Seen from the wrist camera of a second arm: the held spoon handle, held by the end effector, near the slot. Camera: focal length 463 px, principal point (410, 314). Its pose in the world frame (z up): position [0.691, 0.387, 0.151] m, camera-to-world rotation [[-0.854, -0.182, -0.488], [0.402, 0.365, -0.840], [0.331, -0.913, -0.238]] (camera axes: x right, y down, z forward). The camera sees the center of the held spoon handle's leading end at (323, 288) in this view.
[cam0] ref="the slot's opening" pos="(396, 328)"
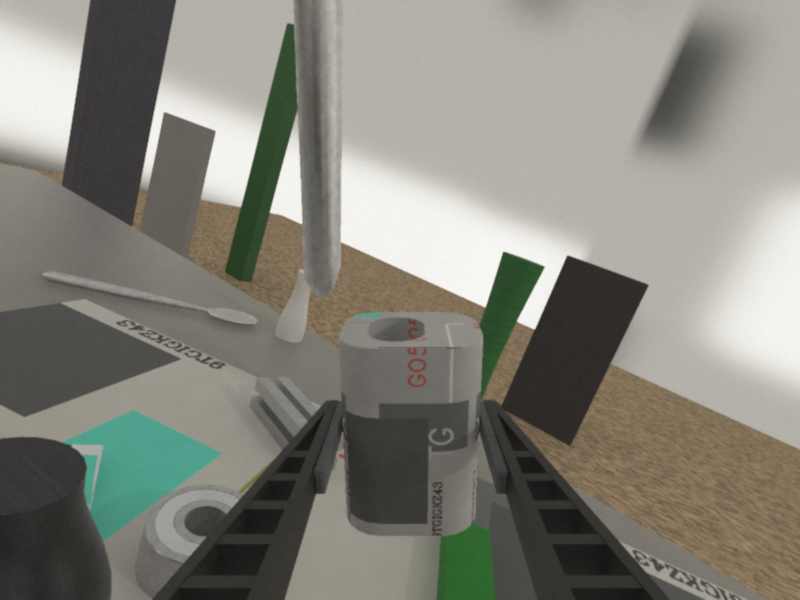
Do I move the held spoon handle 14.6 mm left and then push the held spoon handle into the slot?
No. That move goes the wrong way. Tilt the held spoon handle's rear end 3° left and 16° to the far side, pivoting on its leading end. Shift the held spoon handle 14.6 mm right. Then push it straight in.

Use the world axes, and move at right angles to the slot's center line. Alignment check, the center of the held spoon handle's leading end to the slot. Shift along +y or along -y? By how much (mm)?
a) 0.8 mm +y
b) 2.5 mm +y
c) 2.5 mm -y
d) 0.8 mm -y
b

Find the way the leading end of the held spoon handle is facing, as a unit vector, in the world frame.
[-0.34, -0.17, -0.93]

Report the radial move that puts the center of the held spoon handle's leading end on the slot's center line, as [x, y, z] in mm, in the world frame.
[-13.7, 2.5, 4.8]

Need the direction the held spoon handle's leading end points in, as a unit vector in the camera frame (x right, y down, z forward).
[-0.09, 0.85, 0.53]

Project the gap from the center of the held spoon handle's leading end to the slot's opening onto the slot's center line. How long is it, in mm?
9.5 mm

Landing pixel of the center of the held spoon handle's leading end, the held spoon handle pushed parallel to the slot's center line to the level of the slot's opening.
(325, 333)

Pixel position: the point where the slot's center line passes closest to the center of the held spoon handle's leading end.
(395, 284)

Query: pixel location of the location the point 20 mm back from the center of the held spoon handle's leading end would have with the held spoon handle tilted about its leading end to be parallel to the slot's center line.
(317, 183)
